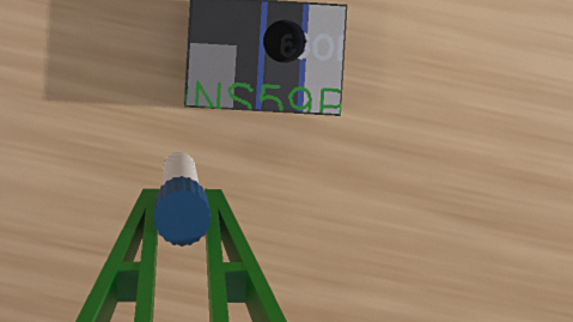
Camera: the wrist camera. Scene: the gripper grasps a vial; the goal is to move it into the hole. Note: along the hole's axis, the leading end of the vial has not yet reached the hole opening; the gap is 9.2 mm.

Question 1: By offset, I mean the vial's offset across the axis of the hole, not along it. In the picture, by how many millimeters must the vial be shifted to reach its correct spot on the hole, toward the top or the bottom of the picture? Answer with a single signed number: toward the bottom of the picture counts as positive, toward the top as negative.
-32.6 mm
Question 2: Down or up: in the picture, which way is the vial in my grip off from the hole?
down
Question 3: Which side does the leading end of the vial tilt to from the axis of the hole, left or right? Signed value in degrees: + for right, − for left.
-1
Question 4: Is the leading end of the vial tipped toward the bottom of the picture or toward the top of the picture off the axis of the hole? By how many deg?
0°
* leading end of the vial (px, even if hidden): (179, 167)
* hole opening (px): (284, 41)
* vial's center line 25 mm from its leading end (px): (180, 187)
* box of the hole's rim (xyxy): [263, 19, 306, 62]
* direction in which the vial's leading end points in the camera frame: [-0.03, -0.01, 1.00]
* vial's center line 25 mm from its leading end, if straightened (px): (178, 187)
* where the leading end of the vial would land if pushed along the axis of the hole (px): (179, 161)
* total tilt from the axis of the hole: 1°
